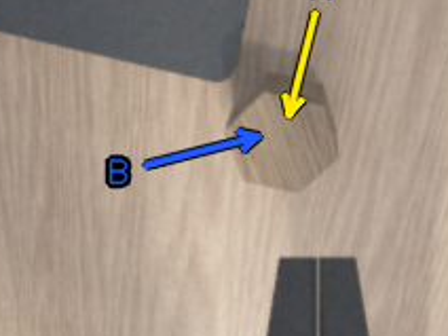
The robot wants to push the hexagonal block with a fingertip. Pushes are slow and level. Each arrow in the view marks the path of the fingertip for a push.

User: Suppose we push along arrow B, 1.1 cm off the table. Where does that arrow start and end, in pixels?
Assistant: From (146, 164) to (258, 136)

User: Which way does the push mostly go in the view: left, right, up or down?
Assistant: right

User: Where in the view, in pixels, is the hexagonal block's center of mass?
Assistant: (283, 132)

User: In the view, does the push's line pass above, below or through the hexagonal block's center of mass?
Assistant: Through it

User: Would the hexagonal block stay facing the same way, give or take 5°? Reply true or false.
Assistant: true
